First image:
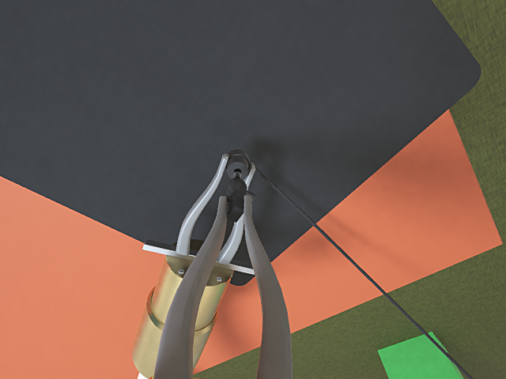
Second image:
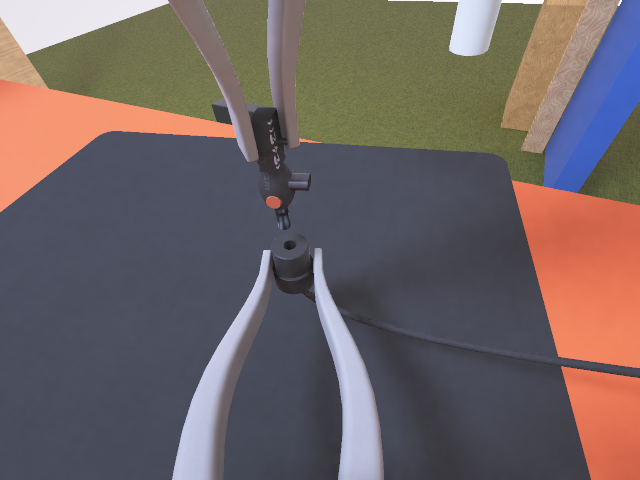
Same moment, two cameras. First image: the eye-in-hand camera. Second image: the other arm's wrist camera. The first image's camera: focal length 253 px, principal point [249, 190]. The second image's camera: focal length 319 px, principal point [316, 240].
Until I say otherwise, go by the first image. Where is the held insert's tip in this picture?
[237, 174]
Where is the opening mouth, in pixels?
[237, 171]
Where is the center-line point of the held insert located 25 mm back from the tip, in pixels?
[236, 192]
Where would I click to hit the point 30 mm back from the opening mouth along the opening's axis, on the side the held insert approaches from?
[237, 190]
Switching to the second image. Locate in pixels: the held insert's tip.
[284, 225]
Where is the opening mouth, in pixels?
[289, 244]
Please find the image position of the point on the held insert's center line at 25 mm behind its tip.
[275, 178]
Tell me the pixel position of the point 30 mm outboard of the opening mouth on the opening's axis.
[281, 190]
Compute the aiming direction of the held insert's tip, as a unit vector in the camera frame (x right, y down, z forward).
[0.07, 0.69, 0.72]
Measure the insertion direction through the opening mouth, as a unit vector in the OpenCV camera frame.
[0.06, 0.71, 0.70]
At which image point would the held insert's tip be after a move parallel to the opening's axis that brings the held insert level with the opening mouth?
[287, 241]
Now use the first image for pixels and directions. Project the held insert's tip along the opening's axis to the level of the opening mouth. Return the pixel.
[237, 169]
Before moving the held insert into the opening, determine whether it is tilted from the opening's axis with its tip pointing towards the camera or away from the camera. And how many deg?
1° towards
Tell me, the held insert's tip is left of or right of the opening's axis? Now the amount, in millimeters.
0.4 mm left
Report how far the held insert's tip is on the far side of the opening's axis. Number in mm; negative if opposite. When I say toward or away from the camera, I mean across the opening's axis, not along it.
-2.5
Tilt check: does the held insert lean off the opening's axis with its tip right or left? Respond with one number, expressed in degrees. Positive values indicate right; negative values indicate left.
1
